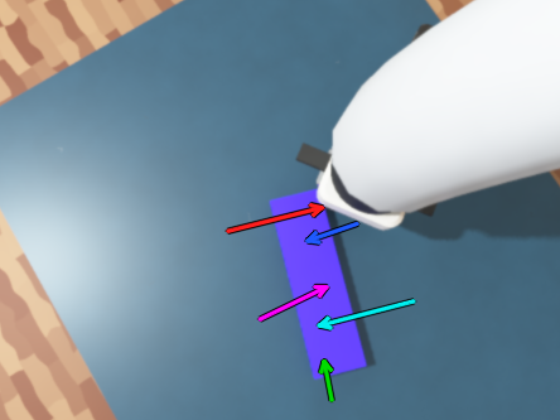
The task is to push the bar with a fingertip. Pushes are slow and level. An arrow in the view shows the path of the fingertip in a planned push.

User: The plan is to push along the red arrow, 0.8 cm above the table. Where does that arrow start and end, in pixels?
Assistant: From (228, 231) to (321, 207)

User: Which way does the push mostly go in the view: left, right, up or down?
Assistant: right

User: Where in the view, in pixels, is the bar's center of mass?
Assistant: (316, 281)

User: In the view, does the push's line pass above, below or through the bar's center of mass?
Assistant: Above it

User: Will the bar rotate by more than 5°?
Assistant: Yes.
